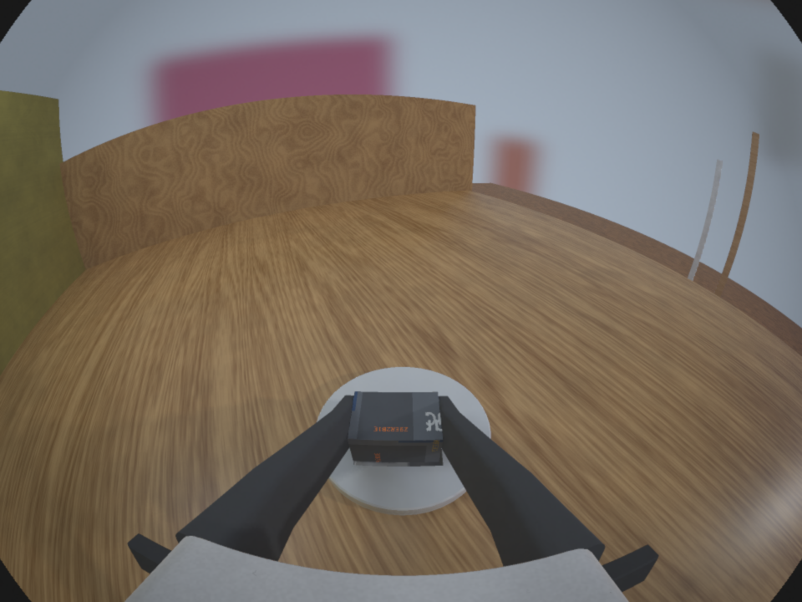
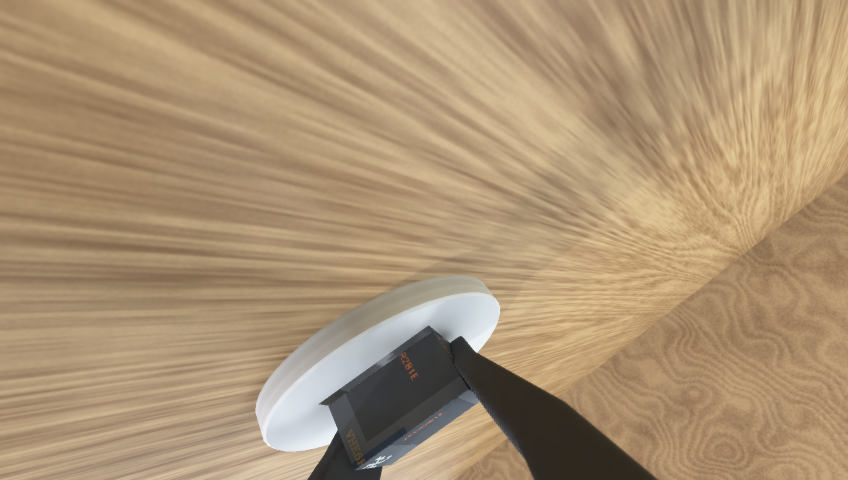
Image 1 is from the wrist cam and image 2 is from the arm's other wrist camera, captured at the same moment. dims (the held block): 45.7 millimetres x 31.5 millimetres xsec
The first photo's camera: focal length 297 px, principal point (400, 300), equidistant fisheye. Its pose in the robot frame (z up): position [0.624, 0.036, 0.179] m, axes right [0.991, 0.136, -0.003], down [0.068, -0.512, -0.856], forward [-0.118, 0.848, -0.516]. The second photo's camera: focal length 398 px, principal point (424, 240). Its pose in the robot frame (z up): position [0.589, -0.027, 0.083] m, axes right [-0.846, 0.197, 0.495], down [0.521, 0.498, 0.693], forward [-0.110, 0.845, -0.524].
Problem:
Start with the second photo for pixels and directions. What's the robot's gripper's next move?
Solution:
Move the held block 1.2 mm left. Then push it straight in.
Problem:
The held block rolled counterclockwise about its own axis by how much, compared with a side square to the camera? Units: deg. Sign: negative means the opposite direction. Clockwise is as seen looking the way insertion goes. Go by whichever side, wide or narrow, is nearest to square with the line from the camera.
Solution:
15
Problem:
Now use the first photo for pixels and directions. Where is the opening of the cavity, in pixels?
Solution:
(398, 440)
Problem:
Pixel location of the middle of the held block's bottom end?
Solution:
(396, 438)
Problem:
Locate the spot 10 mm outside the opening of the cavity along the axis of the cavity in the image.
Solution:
(398, 431)
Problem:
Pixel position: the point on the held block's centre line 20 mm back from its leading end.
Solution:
(395, 418)
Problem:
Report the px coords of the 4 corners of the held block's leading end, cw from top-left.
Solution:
(358, 416), (434, 416), (438, 461), (353, 461)
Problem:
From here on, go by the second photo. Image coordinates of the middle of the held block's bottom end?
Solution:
(396, 374)
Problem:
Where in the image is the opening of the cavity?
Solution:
(391, 371)
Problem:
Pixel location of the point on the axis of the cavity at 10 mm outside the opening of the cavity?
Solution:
(403, 394)
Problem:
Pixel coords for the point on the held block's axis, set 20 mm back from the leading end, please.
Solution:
(421, 422)
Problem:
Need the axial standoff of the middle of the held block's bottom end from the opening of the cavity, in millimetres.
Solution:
2.0 mm
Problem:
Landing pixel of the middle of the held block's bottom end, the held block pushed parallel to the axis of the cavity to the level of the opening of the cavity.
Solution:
(394, 369)
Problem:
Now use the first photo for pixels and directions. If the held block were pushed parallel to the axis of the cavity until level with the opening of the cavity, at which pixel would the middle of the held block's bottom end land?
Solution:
(396, 440)
